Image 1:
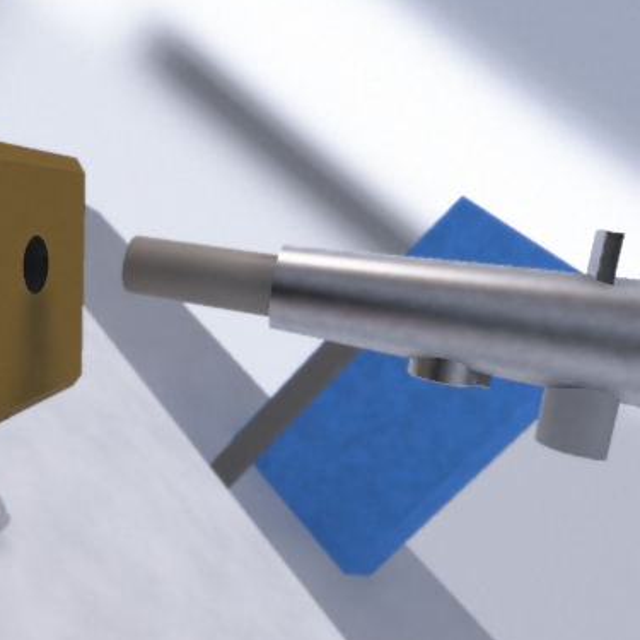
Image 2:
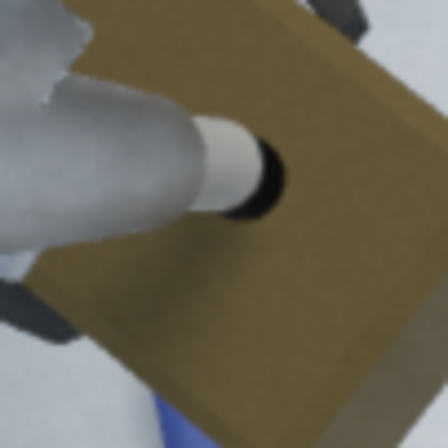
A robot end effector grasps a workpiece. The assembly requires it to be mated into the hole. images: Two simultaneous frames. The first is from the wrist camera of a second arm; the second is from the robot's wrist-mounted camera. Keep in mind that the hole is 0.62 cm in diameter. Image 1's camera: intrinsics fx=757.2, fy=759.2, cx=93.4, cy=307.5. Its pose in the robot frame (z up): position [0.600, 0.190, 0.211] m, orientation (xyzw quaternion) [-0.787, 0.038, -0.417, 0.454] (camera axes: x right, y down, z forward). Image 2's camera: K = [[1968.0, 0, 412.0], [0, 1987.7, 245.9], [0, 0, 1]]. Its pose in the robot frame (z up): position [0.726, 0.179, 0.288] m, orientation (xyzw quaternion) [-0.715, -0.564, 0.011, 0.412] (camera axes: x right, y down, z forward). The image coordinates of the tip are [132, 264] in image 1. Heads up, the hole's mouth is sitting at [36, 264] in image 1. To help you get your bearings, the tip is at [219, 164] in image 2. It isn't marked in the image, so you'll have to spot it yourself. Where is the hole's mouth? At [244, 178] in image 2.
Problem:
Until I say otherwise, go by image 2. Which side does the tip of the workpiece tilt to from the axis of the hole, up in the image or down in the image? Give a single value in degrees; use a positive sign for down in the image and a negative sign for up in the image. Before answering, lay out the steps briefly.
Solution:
Tip at [219, 164]
30 mm back along its center line: [40, 157]
If it were straight, that would be at [75, 107]
The difference has a component of 48.9 px down in the image
At about 19.47 px/mm, that's 48.9 / 19.47 = 2.5 mm
Its back end leans asin(2.5 / 30) = 5° that way, so its tip points up in the image
So: -5

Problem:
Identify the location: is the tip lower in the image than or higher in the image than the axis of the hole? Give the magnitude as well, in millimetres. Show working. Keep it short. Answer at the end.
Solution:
Tip at [219, 164], hole at [244, 178]
Gap along the axis ≈ 10.5 mm
Pushed straight in, it lands at [255, 179]
Its miss has a component of 0.6 px down in the image
Scale that way ≈ 14.0 px/mm
Offset = 0.6 / 14.0 = 0.0 mm
So: 0.0 mm

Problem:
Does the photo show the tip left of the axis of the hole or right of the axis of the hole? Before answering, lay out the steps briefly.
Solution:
Tip at [219, 164], hole at [244, 178]
Gap along the axis ≈ 10.5 mm
Pushed straight in, it lands at [255, 179]
Its miss has a component of 11.2 px right
Scale that way ≈ 13.58 px/mm
Offset = 11.2 / 13.58 = 0.8 mm
So: Right

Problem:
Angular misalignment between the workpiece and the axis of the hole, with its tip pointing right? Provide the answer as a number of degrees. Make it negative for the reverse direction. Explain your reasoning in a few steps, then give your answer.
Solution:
Tip at [219, 164]
30 mm back along its center line: [40, 157]
If it were straight, that would be at [75, 107]
The difference has a component of 35.3 px left
At about 18.63 px/mm, that's 35.3 / 18.63 = 1.9 mm
Its back end leans asin(1.9 / 30) = 4° that way, so its tip points right
So: 4
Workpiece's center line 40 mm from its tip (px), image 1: [581, 333]
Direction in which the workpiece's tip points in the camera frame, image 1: [-0.92, -0.17, 0.35]
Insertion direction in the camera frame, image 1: [-0.93, -0.06, 0.36]
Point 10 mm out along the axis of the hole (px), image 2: [209, 165]
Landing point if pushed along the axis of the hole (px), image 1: [39, 260]
